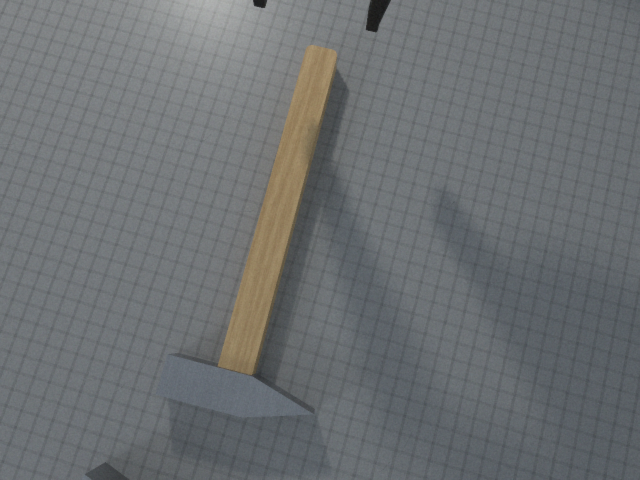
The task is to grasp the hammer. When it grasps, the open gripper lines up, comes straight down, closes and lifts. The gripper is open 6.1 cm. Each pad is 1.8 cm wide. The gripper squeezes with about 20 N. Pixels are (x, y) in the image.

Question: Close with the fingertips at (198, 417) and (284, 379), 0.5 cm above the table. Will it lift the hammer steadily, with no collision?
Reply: Yes
